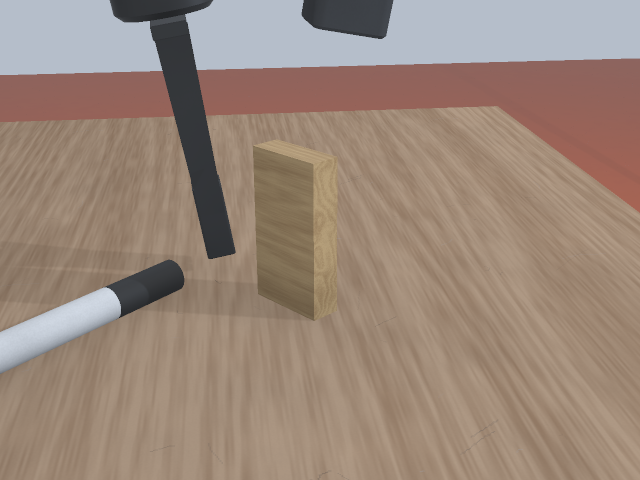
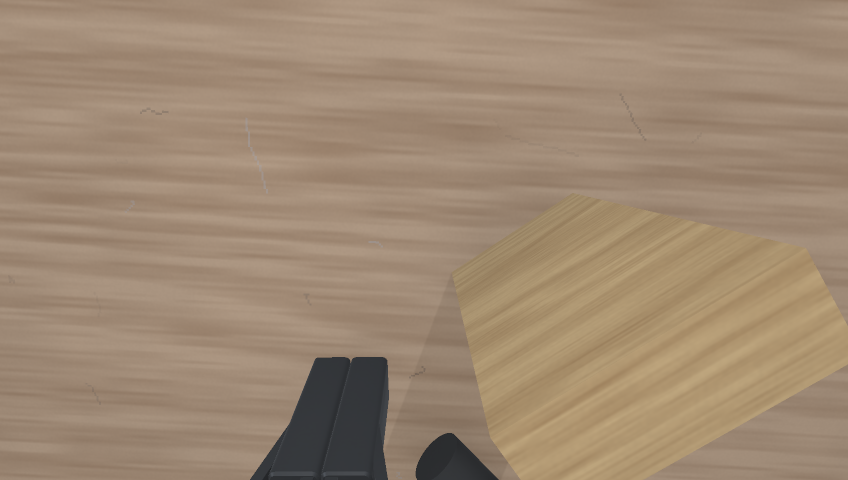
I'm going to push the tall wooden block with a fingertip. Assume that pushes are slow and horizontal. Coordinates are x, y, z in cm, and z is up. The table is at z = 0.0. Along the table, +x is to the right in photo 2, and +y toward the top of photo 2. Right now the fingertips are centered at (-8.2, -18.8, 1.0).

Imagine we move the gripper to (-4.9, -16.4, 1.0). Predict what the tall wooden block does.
It slides along with almost no turn.

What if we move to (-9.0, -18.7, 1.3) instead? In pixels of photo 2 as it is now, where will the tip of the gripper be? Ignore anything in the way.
(323, 377)
